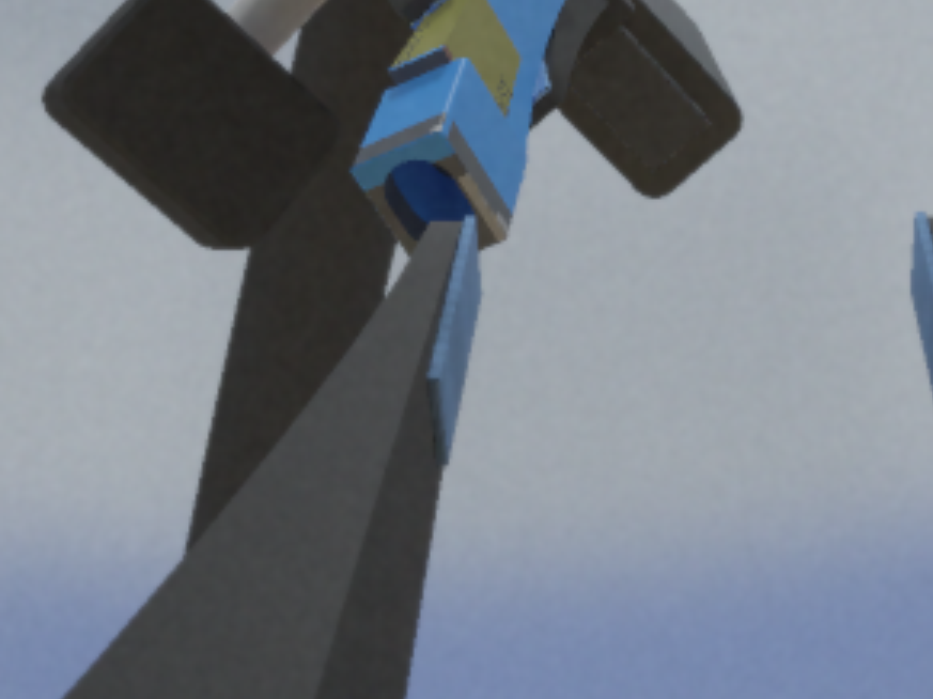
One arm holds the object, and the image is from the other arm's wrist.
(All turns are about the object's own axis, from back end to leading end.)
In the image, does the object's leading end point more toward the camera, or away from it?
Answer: Toward
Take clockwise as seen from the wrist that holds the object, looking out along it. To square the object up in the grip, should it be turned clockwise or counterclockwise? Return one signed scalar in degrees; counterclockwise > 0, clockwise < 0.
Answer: -14.4
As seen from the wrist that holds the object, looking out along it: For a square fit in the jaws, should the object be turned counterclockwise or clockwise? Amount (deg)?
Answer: 14.4° clockwise
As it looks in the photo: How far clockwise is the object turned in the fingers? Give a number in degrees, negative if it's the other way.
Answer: +14.4
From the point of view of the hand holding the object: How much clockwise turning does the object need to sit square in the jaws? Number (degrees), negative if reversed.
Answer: +14.4
